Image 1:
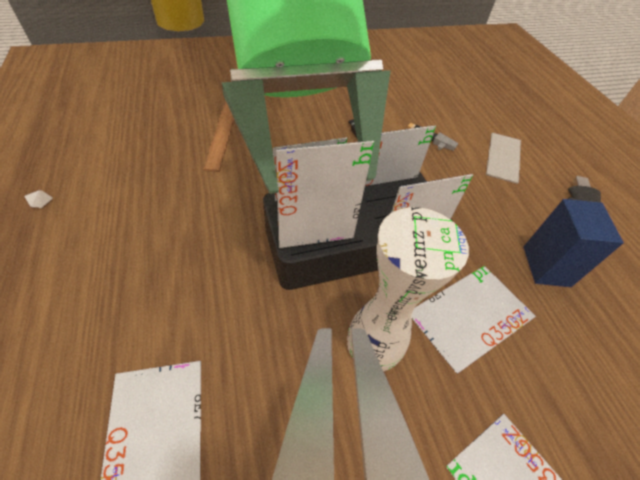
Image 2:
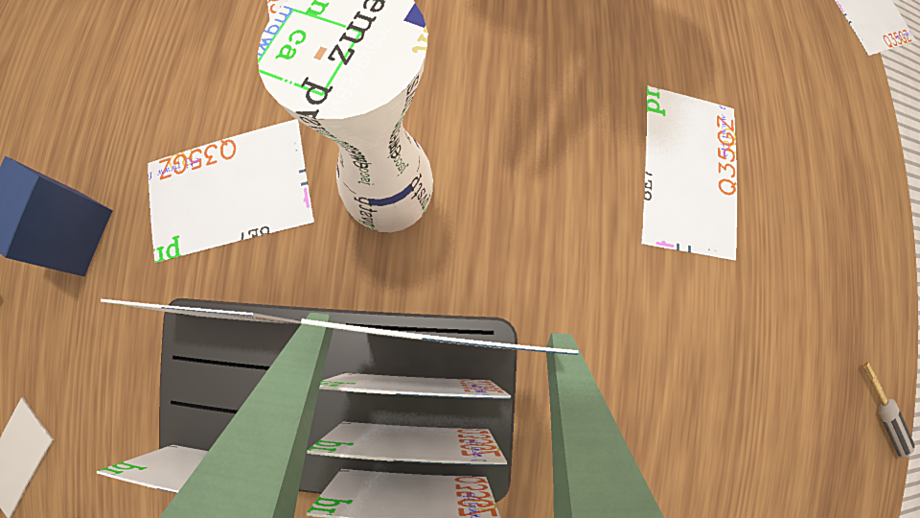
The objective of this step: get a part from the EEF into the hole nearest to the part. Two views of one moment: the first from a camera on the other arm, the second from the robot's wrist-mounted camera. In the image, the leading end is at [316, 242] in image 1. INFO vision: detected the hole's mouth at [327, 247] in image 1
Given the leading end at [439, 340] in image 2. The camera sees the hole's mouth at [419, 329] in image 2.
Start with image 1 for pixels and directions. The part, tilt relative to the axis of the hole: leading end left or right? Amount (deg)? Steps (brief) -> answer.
Leading end at [316, 242]
50 mm back along its center line: [321, 193]
If it were straight, that would be at [321, 193]
The difference has a component of 0.0 px right
At about 1.63 px/mm, that's 0.0 / 1.63 = 0.0 mm
Its tail end leans asin(0.0 / 50) = 0° that way
=> 0 deg
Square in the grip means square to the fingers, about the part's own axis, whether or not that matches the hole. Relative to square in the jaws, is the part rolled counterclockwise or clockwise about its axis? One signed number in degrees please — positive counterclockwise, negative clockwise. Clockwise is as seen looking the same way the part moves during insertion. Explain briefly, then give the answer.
Across its leading end, its midline runs from [281, 247] to [351, 237]
Square in the fingers, that would run from [281, 248] to [350, 236]
So it's rolled about 2° clockwise
=> -2
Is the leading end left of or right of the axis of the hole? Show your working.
Leading end at [316, 242], hole at [327, 247]
Gap along the axis ≈ 4.2 mm
Pushed straight in, it lands at [316, 245]
Its miss has a component of 11.4 px left
Scale that way ≈ 1.38 px/mm
Offset = 11.4 / 1.38 = 8.3 mm
=> left
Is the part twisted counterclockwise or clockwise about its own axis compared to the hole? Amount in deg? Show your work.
Across its leading end, its midline runs from [281, 247] to [351, 237]
Matched to the hole, that would run from [282, 249] to [350, 235]
So it's rolled about 4° clockwise
=> clockwise, 4 deg
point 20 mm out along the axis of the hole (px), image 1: [330, 230]
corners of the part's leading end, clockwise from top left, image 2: [368, 330], [510, 346], [510, 349], [368, 332]
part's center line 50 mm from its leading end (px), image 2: [439, 339]
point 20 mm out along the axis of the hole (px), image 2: [416, 328]
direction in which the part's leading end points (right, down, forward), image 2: [-0.02, 0.16, 0.99]
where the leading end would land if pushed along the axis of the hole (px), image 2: [439, 340]
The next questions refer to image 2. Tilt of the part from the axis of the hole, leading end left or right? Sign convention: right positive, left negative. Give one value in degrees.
0
